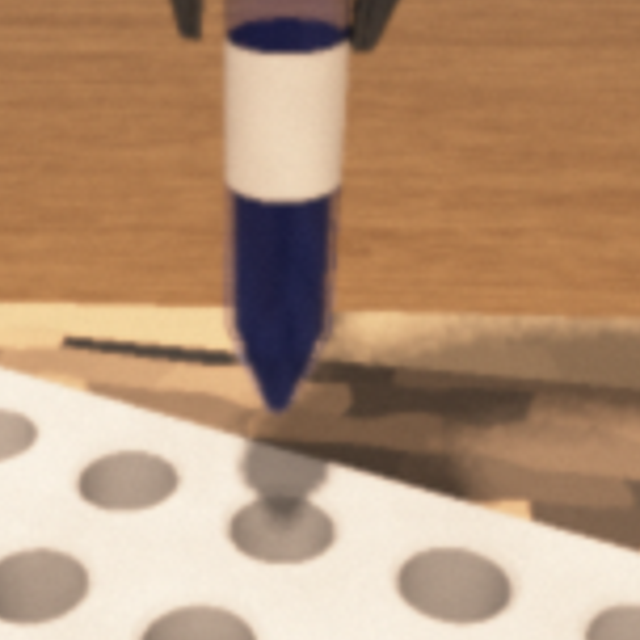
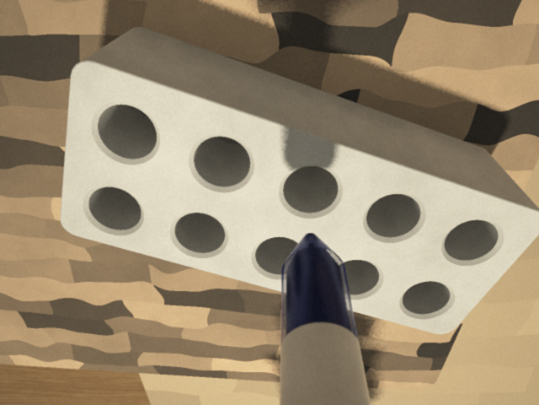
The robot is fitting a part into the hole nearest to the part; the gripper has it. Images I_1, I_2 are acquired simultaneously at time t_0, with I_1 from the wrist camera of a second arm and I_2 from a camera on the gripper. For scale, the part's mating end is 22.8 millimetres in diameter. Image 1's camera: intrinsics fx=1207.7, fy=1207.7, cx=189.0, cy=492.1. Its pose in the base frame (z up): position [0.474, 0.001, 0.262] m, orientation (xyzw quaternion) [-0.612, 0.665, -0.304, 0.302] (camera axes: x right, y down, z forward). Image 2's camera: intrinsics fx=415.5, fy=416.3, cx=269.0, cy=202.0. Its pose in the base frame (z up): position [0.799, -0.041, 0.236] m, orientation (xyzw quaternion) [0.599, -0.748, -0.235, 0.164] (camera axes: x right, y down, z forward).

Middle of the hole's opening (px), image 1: (281, 523)
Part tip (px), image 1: (276, 407)
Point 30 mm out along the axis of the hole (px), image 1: (284, 423)
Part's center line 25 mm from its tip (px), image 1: (279, 308)
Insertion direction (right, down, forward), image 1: [0.03, 0.77, 0.63]
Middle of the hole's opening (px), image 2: (310, 192)
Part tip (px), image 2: (310, 238)
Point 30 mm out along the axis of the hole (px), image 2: (314, 231)
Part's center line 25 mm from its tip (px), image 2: (314, 281)
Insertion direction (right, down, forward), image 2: [0.04, -0.55, 0.84]
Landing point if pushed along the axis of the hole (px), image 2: (306, 193)
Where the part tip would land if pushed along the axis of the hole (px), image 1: (274, 523)
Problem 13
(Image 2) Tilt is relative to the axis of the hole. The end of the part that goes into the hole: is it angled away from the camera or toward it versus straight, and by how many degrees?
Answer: Away from the camera, 2°
